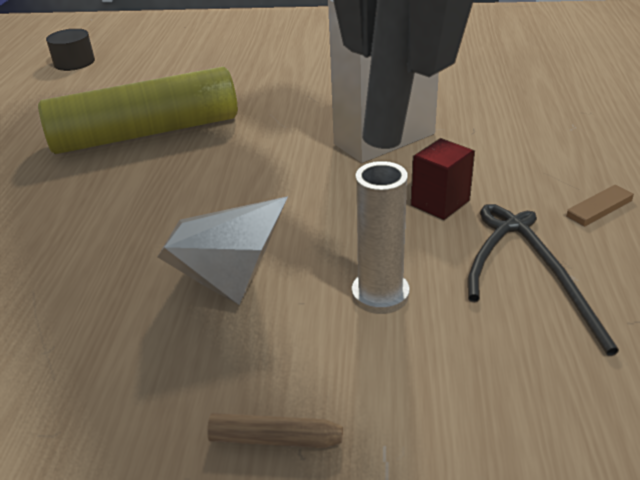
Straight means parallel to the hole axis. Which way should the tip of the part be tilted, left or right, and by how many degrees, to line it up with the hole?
Right, 7 degrees
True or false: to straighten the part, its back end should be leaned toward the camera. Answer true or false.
false
